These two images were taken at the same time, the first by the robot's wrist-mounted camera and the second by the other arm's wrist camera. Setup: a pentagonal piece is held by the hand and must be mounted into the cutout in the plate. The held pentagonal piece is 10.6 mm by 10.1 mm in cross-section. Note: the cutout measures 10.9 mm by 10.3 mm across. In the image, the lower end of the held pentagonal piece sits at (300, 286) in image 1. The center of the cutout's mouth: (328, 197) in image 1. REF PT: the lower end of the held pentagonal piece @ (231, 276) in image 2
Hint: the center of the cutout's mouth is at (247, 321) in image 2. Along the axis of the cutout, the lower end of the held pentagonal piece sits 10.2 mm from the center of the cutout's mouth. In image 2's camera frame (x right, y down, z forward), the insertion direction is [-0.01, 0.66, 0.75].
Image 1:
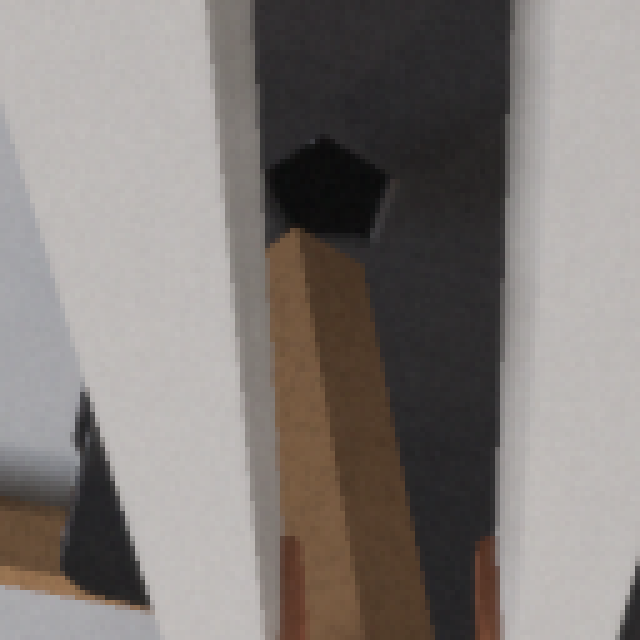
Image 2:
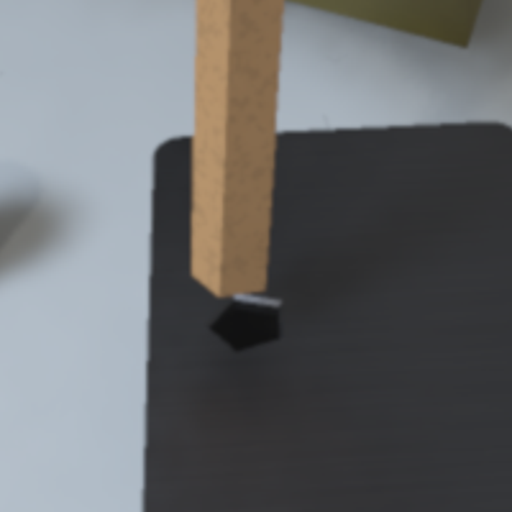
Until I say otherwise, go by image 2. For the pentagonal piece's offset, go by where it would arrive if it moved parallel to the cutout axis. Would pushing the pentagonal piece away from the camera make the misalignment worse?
No
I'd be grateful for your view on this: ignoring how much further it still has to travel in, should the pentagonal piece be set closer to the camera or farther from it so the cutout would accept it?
farther
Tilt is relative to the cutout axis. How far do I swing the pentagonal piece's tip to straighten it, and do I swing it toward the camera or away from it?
9.4°, away from the camera
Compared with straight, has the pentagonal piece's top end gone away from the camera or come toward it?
Away
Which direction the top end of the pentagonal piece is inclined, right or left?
It is inclined to the right.
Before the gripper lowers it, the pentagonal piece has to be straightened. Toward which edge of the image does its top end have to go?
Left
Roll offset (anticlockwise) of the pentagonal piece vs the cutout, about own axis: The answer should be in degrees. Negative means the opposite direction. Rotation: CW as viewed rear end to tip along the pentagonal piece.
-0.9
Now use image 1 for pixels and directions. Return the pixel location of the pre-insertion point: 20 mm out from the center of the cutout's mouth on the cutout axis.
(319, 368)
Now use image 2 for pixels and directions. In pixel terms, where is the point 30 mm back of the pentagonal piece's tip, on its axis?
(240, 69)
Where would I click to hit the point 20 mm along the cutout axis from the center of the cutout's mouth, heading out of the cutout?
(240, 215)
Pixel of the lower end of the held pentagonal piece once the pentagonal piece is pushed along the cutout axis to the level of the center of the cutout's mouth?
(236, 327)
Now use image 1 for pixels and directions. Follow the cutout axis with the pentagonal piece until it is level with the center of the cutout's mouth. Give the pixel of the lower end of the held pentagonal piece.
(305, 201)
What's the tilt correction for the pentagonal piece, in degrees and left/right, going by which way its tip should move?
7.7° right
